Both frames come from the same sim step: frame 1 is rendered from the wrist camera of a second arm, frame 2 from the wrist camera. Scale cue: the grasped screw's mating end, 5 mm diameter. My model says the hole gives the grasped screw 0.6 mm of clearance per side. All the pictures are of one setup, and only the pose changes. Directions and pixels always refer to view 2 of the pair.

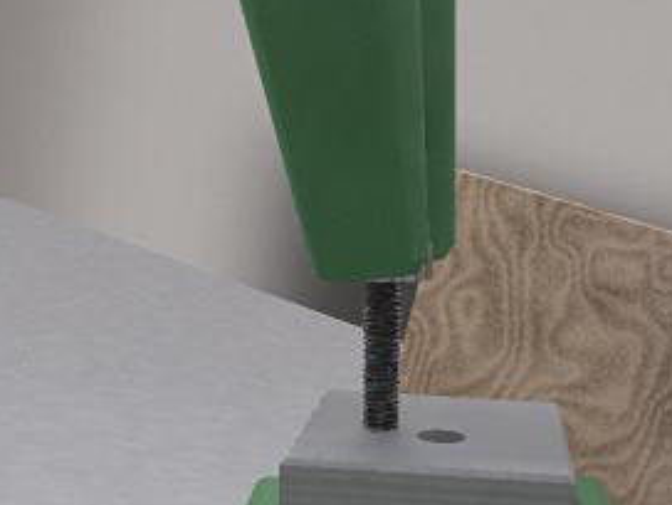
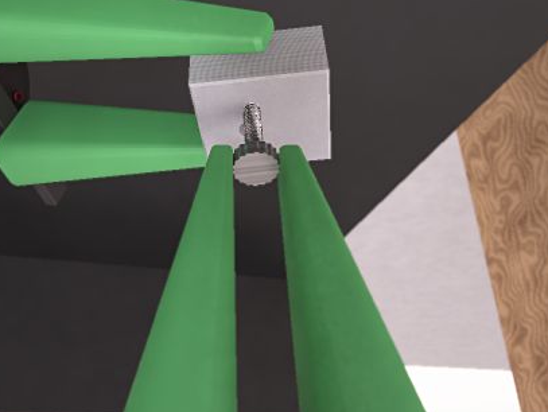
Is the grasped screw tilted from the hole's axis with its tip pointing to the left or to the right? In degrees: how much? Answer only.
1 degree left
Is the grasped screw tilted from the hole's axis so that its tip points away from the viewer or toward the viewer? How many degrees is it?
2 degrees away
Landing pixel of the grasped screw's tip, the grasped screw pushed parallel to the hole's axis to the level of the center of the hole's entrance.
(251, 108)

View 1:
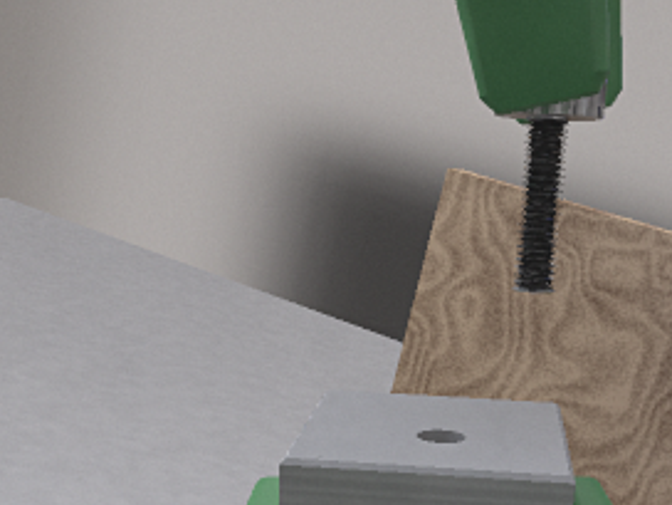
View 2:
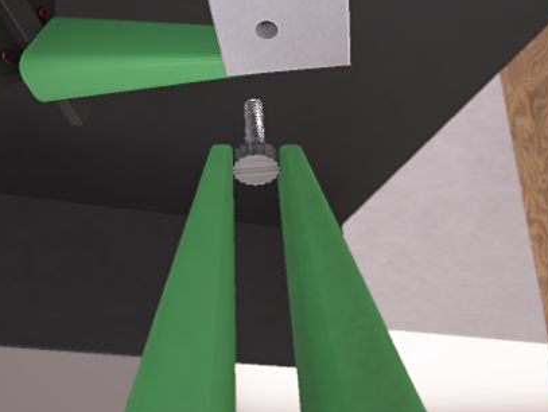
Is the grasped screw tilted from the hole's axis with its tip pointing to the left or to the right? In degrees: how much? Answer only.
3 degrees left
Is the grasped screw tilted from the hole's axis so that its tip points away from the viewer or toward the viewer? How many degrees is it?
0 degrees
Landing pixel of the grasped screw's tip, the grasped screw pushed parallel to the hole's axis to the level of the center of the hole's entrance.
(255, 58)
